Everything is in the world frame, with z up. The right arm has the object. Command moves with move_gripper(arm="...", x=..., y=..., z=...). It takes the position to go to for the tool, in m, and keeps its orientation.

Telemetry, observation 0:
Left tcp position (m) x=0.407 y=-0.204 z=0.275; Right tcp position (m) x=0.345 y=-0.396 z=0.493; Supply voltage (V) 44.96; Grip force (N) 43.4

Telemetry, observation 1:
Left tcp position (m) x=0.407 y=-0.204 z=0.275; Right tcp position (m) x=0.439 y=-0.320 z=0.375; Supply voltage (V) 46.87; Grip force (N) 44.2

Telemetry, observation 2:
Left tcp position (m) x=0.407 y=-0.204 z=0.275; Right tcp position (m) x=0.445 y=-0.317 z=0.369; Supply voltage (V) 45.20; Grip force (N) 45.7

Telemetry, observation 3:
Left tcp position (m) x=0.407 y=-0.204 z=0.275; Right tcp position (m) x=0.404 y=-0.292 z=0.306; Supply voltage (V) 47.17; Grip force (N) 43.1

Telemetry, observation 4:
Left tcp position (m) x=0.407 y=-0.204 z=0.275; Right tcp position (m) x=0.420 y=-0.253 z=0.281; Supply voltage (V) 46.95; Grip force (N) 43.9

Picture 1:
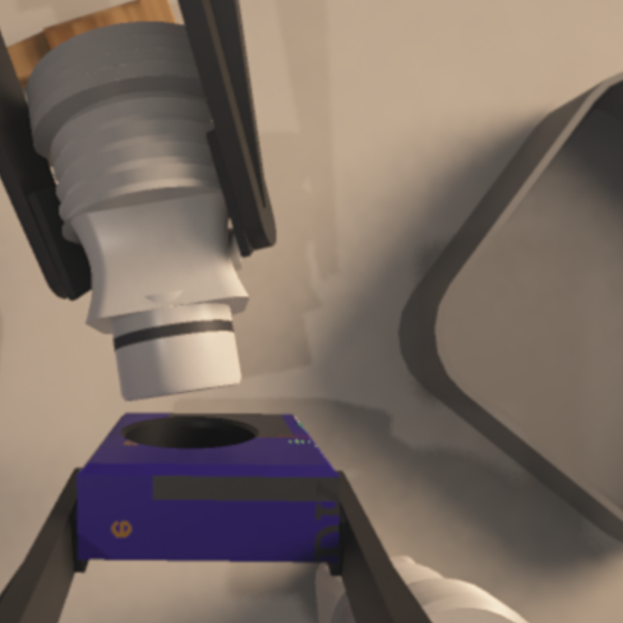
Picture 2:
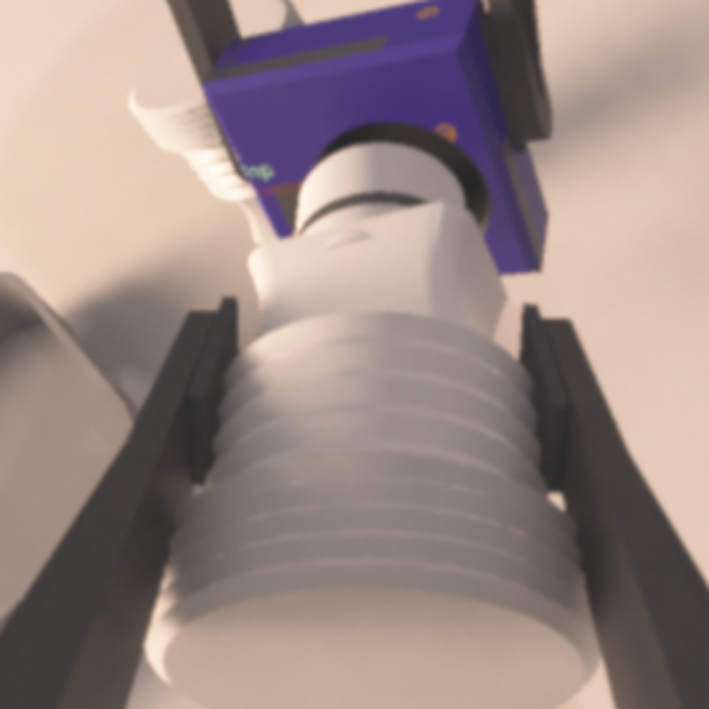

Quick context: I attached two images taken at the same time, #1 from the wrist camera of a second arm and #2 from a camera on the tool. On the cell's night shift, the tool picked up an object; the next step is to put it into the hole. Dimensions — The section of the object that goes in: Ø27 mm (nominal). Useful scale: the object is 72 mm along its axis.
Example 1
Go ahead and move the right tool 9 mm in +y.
move_gripper(arm="right", x=0.420, y=-0.244, z=0.281)
